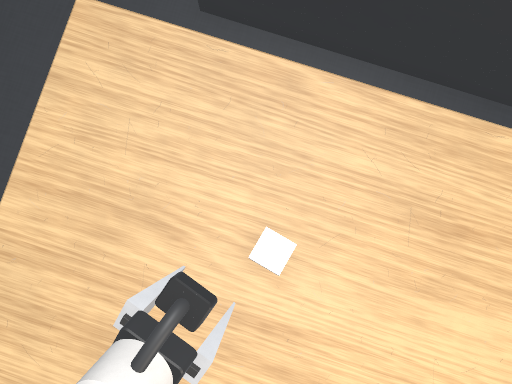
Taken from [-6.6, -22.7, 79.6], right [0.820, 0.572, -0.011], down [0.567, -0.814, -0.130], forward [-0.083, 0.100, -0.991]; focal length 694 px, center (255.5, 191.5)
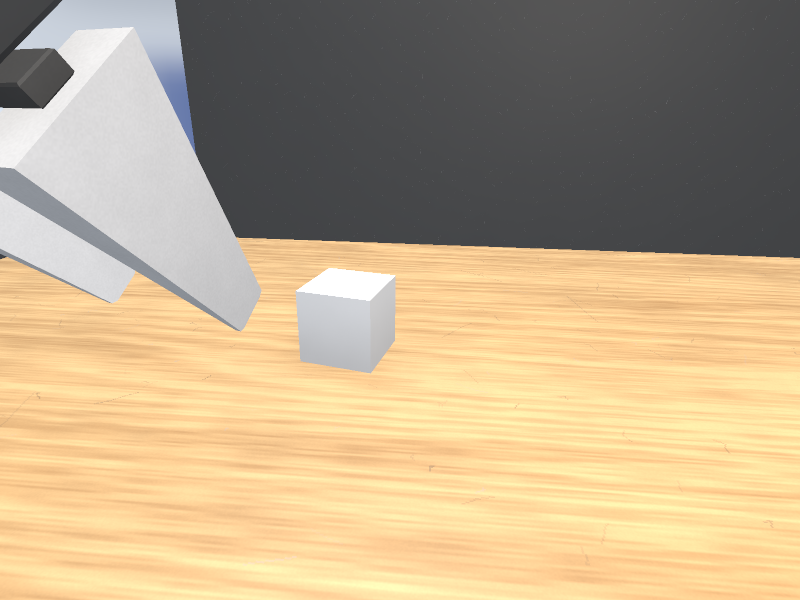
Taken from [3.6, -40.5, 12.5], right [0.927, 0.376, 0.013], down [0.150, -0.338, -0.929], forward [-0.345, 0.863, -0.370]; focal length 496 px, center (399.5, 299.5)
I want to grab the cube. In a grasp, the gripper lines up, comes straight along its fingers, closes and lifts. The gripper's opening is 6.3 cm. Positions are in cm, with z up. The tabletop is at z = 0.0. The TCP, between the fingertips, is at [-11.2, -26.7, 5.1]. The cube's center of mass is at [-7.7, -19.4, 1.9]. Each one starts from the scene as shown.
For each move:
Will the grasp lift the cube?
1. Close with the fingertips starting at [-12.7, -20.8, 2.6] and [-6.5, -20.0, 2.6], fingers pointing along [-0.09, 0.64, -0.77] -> No.
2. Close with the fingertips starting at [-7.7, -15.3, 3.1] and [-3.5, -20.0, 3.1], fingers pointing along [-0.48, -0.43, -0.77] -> No.
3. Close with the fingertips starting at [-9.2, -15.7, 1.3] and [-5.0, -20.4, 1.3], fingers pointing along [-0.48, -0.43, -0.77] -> No.
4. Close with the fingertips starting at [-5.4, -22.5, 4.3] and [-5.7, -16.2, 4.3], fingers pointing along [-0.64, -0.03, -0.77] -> No.
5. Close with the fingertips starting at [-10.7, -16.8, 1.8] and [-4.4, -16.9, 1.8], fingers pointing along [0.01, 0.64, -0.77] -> Yes.
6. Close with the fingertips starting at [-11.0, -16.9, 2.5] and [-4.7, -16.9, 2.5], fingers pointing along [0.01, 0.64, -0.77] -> Yes.
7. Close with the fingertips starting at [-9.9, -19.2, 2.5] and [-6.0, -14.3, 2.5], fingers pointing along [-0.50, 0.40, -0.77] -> No.
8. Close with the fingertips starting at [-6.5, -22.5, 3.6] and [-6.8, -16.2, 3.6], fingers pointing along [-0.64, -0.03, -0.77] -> Yes.
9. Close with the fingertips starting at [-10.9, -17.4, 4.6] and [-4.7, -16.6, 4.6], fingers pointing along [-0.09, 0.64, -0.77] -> No.
